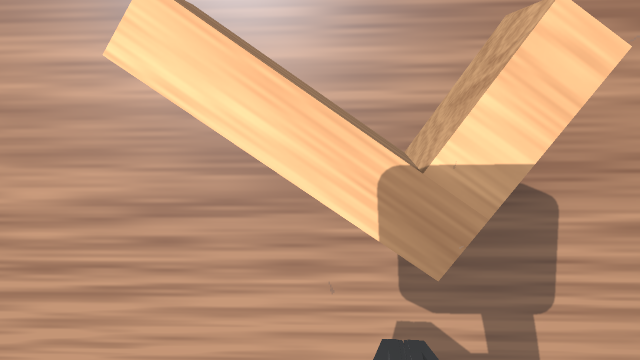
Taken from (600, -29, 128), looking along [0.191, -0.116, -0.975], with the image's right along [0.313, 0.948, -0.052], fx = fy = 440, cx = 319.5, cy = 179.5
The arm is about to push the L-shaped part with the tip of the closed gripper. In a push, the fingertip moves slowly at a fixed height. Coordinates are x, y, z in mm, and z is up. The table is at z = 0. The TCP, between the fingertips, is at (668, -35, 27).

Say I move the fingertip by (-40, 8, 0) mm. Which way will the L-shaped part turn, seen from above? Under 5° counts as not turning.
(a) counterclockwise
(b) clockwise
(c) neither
a

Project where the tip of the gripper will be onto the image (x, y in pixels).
(385, 191)
